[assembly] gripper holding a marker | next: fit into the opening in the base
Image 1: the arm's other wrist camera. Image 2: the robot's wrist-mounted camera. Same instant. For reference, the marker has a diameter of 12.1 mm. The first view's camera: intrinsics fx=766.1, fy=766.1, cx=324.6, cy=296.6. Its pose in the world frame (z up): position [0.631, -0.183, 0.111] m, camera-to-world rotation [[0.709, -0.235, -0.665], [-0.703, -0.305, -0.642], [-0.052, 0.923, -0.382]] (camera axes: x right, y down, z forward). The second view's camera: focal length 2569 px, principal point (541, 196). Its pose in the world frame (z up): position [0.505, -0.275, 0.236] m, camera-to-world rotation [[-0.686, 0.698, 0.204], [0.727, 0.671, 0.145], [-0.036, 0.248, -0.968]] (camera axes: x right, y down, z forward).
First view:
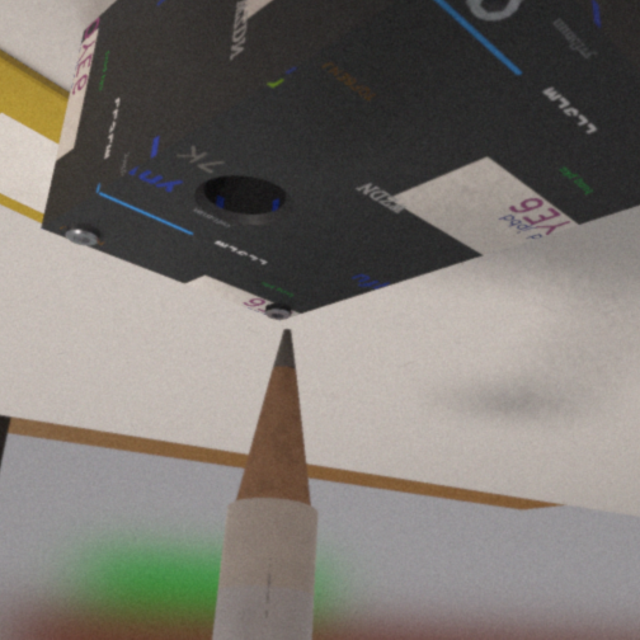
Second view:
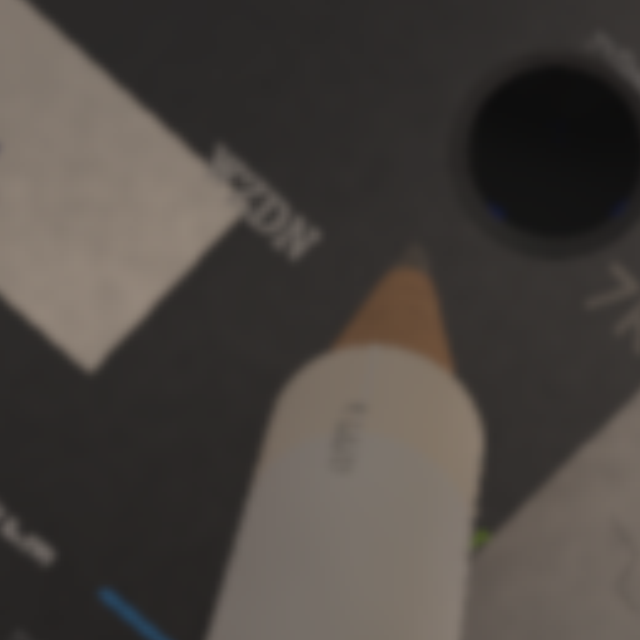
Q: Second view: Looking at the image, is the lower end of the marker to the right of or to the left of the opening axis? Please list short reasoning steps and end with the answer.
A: Leading end at (415, 252), opening at (554, 156)
Gap along the axis ≈ 22.3 mm
Pushed straight in, it lands at (439, 173)
Its miss has a component of 115.1 px to the left
Scale that way ≈ 13.3 px/mm
Offset = 115.1 / 13.3 = 8.7 mm
Answer: Left

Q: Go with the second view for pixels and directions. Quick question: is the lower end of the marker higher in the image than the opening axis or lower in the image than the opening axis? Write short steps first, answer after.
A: Leading end at (415, 252), opening at (554, 156)
Gap along the axis ≈ 22.3 mm
Pushed straight in, it lands at (439, 173)
Its miss has a component of 17.6 px toward the bottom of the picture
Scale that way ≈ 12.95 px/mm
Offset = 17.6 / 12.95 = 1.4 mm
Answer: Lower

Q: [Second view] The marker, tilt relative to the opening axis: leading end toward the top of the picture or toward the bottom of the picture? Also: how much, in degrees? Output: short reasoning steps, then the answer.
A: Leading end at (415, 252)
30 mm back along its center line: (371, 465)
If it were straight, that would be at (369, 398)
The difference has a component of 69.2 px toward the bottom of the picture
At about 16.98 px/mm, that's 69.2 / 16.98 = 4.1 mm
Its tail end leans asin(4.1 / 30) = 8° that way, so its leading end points toward the top of the picture
Answer: Up, 8°
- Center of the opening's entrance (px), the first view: (244, 201)
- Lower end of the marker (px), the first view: (287, 330)
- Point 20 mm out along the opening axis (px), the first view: (232, 315)
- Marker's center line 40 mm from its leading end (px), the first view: (264, 614)
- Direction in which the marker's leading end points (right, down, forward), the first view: [0.05, -0.86, 0.50]
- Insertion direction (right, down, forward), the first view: [0.05, -0.92, 0.38]
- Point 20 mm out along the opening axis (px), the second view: (545, 225)
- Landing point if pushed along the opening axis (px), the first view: (297, 200)

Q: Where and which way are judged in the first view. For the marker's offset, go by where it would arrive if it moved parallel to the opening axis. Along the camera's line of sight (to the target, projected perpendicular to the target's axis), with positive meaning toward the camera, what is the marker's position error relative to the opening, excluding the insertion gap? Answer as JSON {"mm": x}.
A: {"mm": 2.0}

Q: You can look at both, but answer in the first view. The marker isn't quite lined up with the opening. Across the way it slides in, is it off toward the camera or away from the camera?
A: toward
